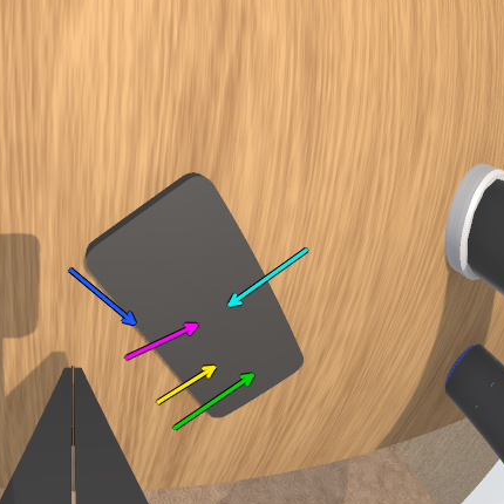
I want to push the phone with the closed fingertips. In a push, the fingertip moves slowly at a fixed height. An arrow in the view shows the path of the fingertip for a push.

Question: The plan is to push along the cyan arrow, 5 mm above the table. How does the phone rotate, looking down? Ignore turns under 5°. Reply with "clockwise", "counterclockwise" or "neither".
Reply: neither
